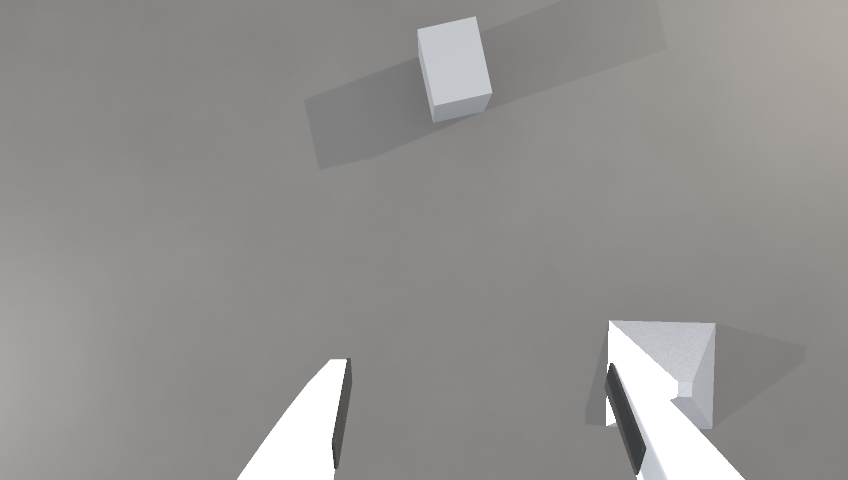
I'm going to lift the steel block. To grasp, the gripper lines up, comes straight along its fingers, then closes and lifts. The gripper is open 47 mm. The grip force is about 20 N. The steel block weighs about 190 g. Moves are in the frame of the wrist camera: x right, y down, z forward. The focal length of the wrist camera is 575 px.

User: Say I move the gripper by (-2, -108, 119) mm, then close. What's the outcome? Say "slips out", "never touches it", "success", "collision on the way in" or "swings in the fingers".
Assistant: success

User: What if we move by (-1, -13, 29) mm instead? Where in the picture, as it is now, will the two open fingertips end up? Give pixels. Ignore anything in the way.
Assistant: (363, 286) and (563, 289)

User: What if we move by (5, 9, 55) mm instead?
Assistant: (395, 357) and (563, 360)

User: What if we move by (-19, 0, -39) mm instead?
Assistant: (142, 446) and (547, 454)

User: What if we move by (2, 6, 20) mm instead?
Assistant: (371, 375) and (586, 379)
